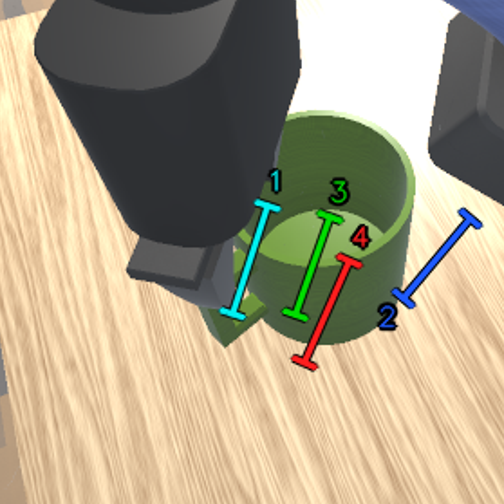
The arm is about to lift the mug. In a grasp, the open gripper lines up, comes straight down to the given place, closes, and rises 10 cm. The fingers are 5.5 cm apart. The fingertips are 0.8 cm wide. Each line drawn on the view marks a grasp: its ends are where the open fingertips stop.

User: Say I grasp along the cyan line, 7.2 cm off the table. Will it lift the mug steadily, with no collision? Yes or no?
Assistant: Yes
